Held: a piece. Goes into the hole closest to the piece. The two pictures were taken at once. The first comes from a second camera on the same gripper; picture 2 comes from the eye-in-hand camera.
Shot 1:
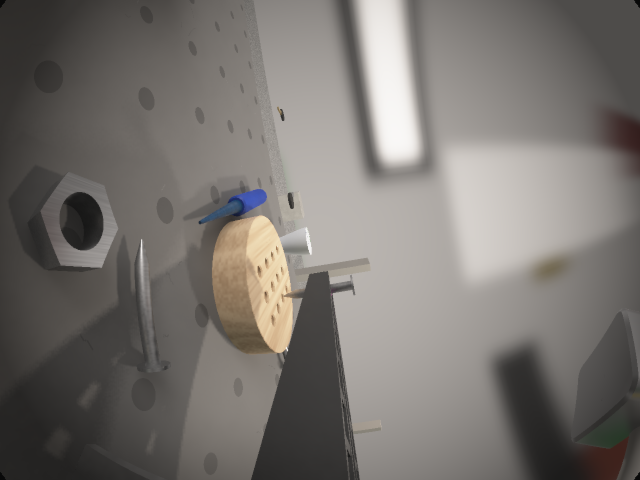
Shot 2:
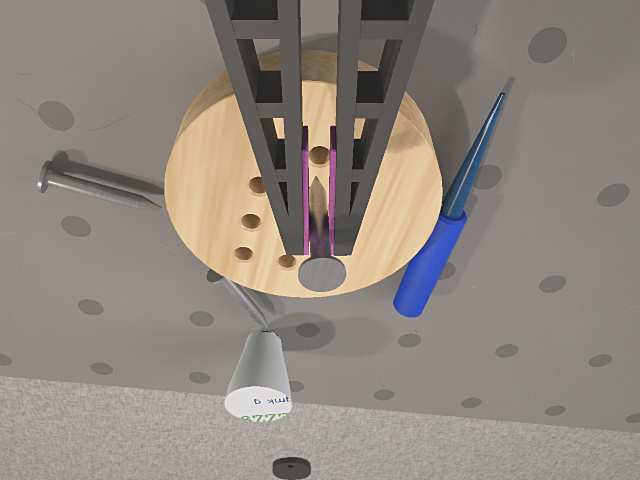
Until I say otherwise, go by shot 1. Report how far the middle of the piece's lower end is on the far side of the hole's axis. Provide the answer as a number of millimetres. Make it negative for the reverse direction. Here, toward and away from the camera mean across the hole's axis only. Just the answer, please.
0.9
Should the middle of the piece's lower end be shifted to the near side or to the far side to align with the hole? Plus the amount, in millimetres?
near side, 0.9 mm
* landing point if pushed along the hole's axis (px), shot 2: (316, 157)
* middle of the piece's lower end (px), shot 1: (283, 296)
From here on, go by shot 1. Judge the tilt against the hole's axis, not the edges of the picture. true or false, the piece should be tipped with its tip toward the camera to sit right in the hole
true
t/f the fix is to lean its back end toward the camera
false
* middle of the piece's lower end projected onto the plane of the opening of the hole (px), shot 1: (267, 298)
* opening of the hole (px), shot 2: (319, 156)
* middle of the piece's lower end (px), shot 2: (315, 177)
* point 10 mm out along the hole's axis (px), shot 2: (319, 178)
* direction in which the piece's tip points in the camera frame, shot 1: [-0.97, 0.19, 0.13]
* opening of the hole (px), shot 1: (266, 297)
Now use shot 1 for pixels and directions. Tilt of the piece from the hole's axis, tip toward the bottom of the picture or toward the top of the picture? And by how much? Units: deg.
down, 1 degree
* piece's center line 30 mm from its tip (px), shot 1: (340, 287)
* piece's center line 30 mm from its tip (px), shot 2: (320, 253)
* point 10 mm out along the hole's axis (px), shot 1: (284, 294)
